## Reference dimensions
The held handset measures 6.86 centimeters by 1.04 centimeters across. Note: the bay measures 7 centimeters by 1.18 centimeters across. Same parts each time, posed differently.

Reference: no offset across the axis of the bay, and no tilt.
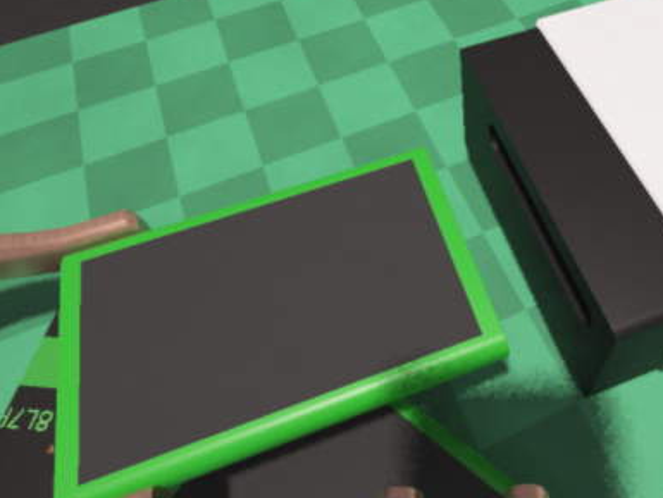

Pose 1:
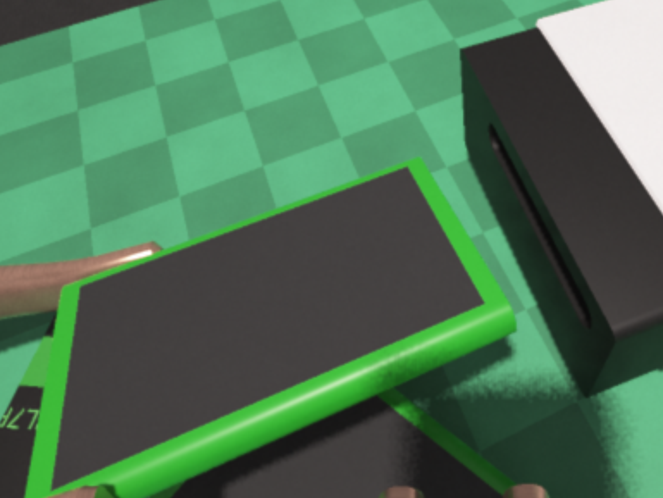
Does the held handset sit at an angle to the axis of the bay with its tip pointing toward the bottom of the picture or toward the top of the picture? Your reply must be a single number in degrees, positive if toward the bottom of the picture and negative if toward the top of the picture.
-3

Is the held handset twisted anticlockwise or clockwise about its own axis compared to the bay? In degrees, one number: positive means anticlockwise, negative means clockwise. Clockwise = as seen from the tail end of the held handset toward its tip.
16

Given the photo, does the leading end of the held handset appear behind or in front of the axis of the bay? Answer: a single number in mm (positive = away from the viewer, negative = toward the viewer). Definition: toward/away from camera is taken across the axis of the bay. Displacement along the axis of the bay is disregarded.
-4.3

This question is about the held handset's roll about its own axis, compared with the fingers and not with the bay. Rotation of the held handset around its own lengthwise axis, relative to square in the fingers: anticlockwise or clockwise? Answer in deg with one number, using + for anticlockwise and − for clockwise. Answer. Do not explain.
-6

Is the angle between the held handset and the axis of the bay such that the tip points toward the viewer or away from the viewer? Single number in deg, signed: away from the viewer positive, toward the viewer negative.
2
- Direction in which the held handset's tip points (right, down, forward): [0.91, -0.35, 0.21]
